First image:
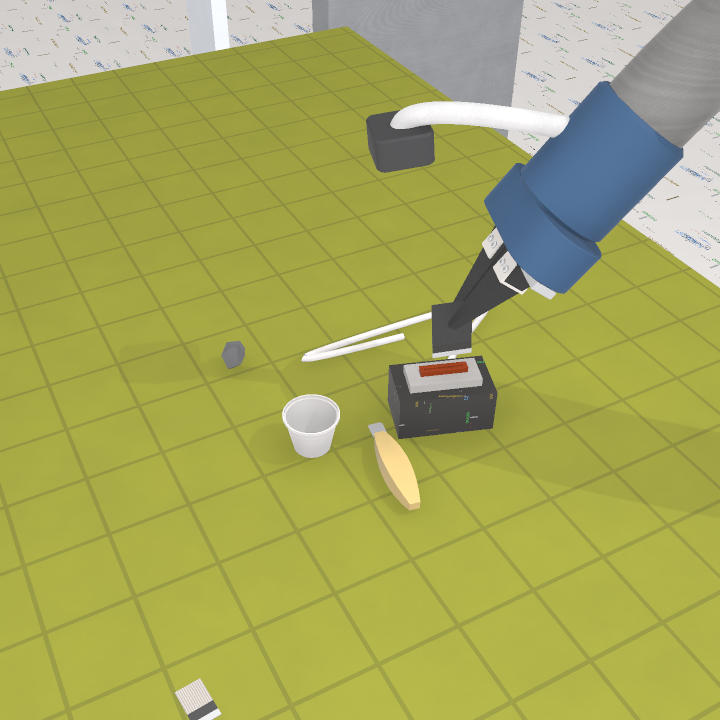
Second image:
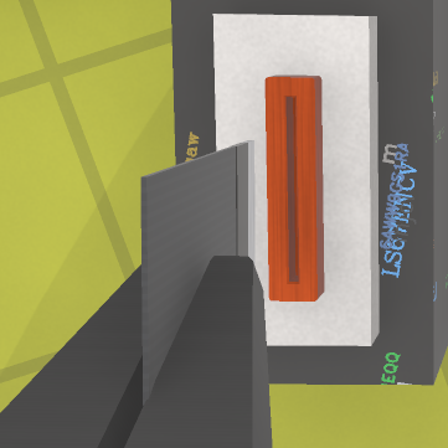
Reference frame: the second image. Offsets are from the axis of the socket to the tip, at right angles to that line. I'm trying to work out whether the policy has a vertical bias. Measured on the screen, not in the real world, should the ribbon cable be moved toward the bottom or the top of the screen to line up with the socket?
Top
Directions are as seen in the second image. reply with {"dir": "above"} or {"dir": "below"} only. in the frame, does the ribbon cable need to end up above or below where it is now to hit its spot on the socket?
{"dir": "above"}
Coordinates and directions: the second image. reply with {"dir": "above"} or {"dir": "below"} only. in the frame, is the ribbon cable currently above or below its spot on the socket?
{"dir": "below"}
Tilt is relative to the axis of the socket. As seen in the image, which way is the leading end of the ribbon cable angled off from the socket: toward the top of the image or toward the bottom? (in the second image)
bottom
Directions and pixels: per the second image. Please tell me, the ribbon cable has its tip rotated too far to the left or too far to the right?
Too far to the left.
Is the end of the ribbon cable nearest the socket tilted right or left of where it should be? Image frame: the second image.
left
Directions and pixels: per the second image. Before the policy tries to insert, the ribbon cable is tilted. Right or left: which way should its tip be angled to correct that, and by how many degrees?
Right, 5 degrees
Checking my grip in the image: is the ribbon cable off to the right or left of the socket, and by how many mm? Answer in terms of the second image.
Left, 2.2 mm
